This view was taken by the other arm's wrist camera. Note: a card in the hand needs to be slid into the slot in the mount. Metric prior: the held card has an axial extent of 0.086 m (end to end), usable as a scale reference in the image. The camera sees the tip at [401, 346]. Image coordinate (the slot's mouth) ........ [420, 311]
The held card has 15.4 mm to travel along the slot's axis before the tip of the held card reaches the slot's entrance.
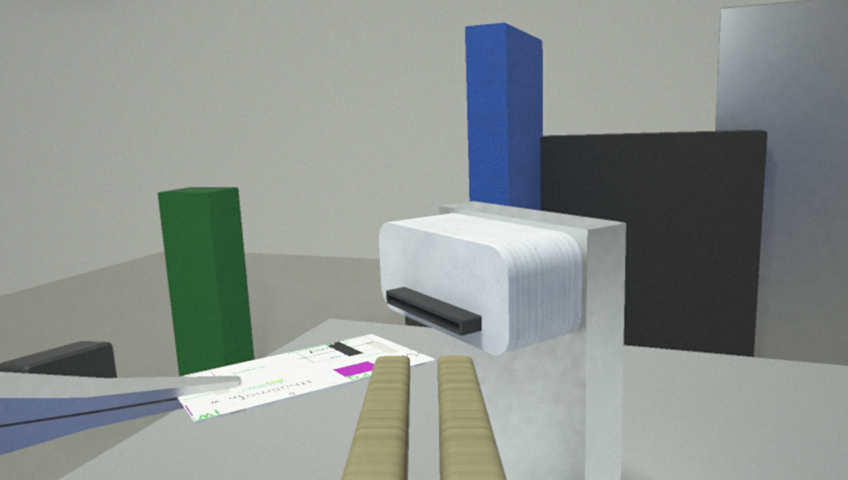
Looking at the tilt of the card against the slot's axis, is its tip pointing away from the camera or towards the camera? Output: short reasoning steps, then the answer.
Tip at [401, 346]
50 mm back along its center line: [281, 375]
If it were straight, that would be at [283, 377]
The difference has a component of 1.6 px away from the camera
At about 0.85 px/mm, that's 1.6 / 0.85 = 1.9 mm
Its back end leans asin(1.9 / 50) = 2° that way, so its tip points towards the camera
=> towards
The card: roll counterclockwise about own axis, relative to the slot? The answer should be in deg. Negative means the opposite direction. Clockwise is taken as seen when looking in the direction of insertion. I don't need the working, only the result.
6
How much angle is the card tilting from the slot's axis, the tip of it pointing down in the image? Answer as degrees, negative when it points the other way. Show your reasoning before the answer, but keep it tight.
Tip at [401, 346]
50 mm back along its center line: [281, 375]
If it were straight, that would be at [283, 377]
The difference has a component of 2.5 px up in the image
At about 2.76 px/mm, that's 2.5 / 2.76 = 0.9 mm
Its back end leans asin(0.9 / 50) = 1° that way, so its tip points down in the image
=> 1
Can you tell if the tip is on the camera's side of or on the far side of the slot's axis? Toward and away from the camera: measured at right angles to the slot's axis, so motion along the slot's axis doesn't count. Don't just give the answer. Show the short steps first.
Tip at [401, 346], slot at [420, 311]
Gap along the axis ≈ 15.4 mm
Pushed straight in, it lands at [432, 338]
Its miss has a component of 5.3 px towards the camera
Scale that way ≈ 1.21 px/mm
Offset = 5.3 / 1.21 = 4.4 mm
=> camera's side
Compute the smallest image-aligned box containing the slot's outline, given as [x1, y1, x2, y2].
[387, 294, 459, 331]
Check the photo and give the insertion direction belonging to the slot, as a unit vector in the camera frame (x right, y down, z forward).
[0.84, -0.13, 0.53]
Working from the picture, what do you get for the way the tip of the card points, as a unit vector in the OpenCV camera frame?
[0.86, -0.13, 0.50]
